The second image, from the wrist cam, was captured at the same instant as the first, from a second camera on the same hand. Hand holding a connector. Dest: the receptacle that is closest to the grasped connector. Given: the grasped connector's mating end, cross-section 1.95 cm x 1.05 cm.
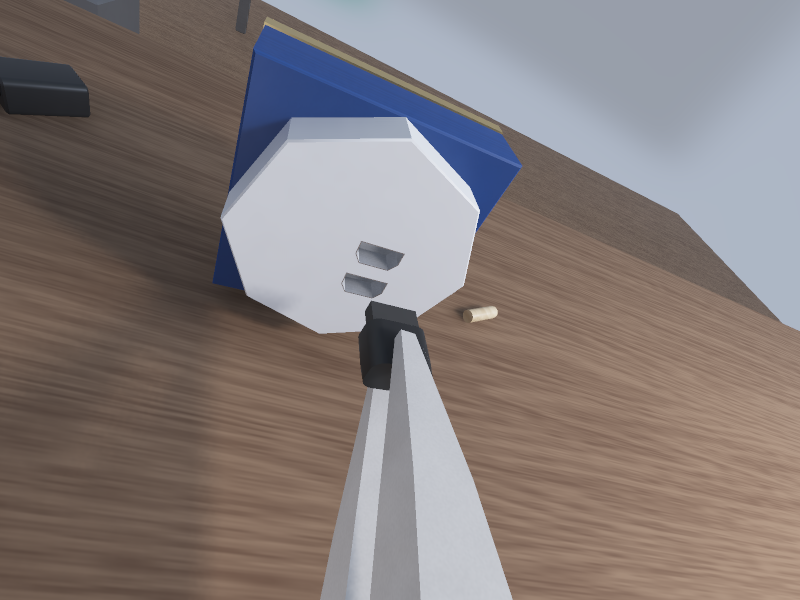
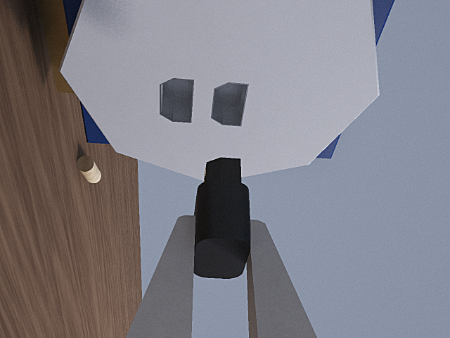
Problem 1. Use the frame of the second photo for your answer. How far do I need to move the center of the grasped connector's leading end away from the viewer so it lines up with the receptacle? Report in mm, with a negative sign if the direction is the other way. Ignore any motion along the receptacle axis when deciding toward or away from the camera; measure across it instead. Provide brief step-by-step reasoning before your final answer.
The second photo: tip at (220,176), receptacle at (228,104)
The first photo: tip at (388,314), receptacle at (378,257)
Let g be the gap along the axis, d the offset away from the second photo's camera, and s the offset to the right in the second photo
s ≈ -2.9 mm
In the second photo it looks 23.1 mm out along the axis: 0.67 g + 0.74 d + 0.01 s = 23.1
In the first photo it looks 1.5 mm across the axis (right is positive): 0.93 d + 0.37 s = 1.5
Solving: g = 31.5 mm, d = 2.8 mm
Final answer: -2.8
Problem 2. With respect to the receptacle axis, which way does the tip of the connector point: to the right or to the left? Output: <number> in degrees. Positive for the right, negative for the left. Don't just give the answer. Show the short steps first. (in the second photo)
Tip at (220,176)
30 mm back along its center line: (220,257)
If it were straight, that would be at (220,256)
The difference has a component of 0.5 px to the right
At about 3.46 px/mm, that's 0.5 / 3.46 = 0.1 mm
Its rear end leans asin(0.1 / 30) = 0° that way
Final answer: 0
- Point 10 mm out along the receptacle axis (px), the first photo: (379,272)
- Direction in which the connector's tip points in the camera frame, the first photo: [-0.12, -0.72, 0.68]
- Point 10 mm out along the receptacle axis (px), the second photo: (228,124)
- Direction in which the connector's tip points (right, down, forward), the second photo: [-0.01, -0.78, 0.63]
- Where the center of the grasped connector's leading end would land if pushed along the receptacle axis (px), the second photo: (220,110)
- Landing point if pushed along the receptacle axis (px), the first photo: (382,263)
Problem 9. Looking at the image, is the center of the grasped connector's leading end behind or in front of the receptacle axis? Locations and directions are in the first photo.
Behind
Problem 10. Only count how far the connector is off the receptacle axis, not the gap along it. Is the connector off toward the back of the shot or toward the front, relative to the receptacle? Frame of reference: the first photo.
Toward the back
